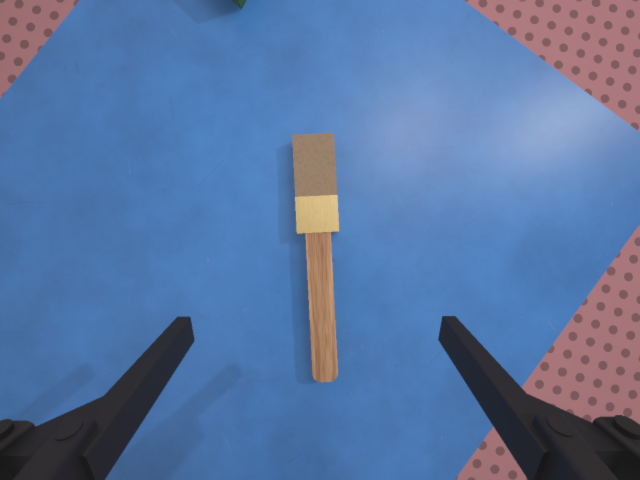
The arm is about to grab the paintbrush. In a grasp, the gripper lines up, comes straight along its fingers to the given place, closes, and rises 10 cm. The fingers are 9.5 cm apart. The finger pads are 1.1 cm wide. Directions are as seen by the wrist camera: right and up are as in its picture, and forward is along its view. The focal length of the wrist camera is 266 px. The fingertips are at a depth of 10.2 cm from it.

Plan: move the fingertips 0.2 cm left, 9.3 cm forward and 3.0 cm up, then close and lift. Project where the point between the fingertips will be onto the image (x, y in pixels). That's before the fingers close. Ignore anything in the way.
[315, 245]

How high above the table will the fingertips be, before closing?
0.6 cm

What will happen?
It's held firmly, and lifts cleanly.

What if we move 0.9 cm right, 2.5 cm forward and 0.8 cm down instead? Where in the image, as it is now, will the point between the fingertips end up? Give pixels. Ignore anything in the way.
[336, 327]

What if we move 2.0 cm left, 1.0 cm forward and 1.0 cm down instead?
[270, 345]

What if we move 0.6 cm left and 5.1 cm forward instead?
[308, 299]

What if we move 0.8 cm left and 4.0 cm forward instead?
[303, 303]
